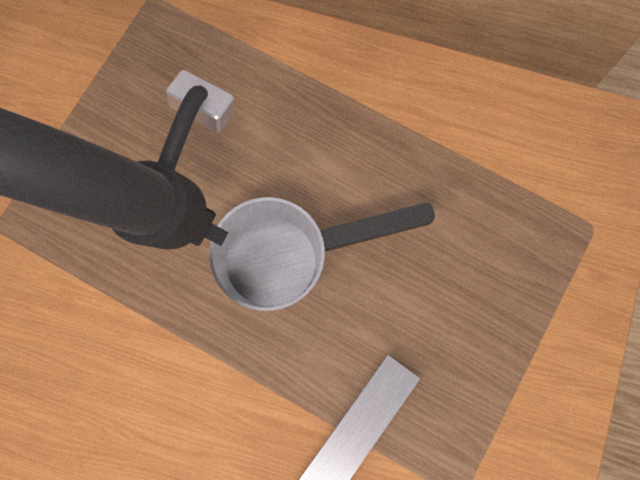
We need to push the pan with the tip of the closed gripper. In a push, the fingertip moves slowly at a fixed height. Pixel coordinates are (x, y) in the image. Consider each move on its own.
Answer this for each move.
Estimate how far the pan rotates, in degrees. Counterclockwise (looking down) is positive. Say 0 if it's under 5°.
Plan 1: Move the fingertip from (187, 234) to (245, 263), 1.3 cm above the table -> 15
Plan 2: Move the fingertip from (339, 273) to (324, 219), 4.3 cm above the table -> 27
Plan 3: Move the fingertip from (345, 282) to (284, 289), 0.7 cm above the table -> -39
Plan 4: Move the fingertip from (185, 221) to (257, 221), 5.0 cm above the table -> -17
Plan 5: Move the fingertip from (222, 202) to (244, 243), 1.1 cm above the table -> 21
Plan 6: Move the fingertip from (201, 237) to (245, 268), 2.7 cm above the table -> 22
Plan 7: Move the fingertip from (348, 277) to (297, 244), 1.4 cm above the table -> 10
